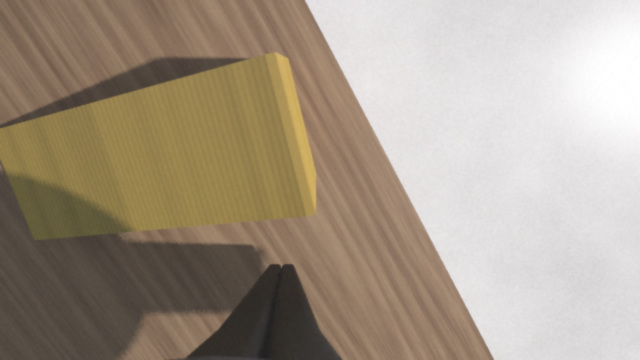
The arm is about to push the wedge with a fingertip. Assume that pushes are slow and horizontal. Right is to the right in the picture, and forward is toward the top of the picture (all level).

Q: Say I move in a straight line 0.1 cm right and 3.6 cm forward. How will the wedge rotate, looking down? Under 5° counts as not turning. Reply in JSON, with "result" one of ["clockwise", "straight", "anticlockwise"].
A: {"result": "anticlockwise"}
